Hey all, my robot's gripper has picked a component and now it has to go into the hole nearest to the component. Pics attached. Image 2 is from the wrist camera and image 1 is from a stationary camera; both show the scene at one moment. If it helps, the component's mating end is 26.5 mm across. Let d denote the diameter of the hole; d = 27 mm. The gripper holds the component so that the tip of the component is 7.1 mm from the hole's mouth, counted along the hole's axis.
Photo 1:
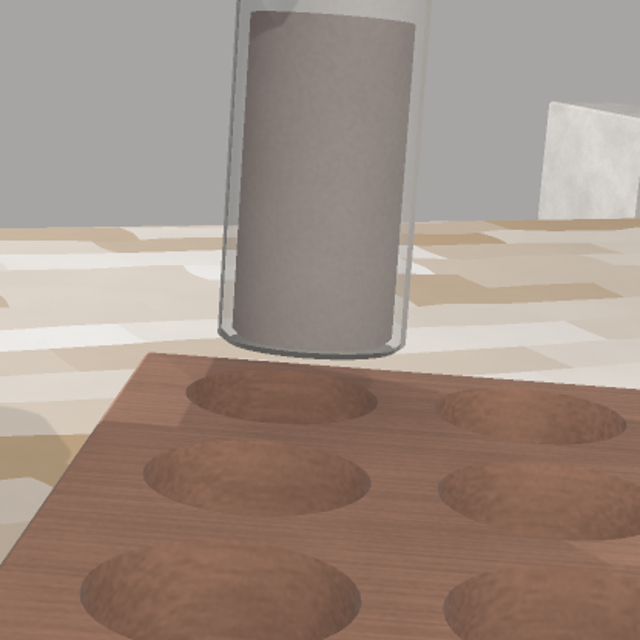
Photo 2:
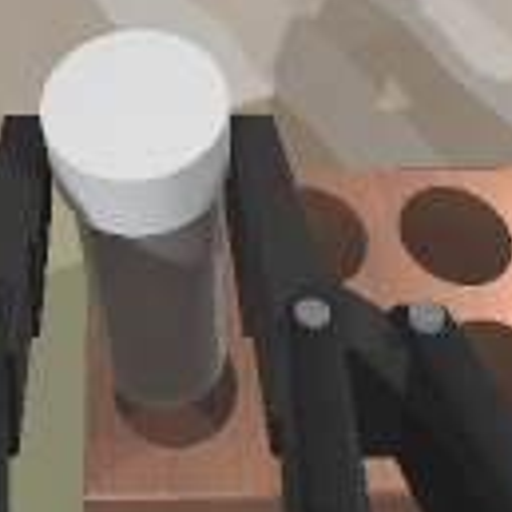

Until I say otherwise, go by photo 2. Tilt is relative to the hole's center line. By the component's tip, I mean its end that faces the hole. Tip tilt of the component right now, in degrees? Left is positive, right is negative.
-5°

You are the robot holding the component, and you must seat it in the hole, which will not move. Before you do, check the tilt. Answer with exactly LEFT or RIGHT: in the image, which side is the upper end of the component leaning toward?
LEFT

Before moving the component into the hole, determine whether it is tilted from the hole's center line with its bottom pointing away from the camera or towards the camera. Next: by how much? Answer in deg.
1 deg away

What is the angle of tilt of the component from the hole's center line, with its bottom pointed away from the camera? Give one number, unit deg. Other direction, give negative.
1

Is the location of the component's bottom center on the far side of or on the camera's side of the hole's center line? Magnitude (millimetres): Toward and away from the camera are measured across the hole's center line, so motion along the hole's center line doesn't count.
3.3 mm to the far side

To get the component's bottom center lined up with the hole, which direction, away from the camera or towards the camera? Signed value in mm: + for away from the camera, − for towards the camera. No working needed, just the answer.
-3.3
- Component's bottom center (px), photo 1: (311, 344)
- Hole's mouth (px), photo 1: (282, 395)
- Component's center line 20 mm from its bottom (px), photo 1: (320, 202)
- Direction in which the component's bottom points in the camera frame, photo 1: [-0.07, 0.98, 0.17]
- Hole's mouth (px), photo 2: (174, 381)
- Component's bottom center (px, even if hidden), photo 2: (163, 348)
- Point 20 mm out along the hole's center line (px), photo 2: (177, 333)
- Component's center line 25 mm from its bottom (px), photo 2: (155, 284)
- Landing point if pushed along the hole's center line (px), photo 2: (162, 365)
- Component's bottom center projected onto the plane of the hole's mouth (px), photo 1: (308, 393)

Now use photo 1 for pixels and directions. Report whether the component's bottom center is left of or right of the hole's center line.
Right

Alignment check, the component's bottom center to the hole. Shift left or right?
Left
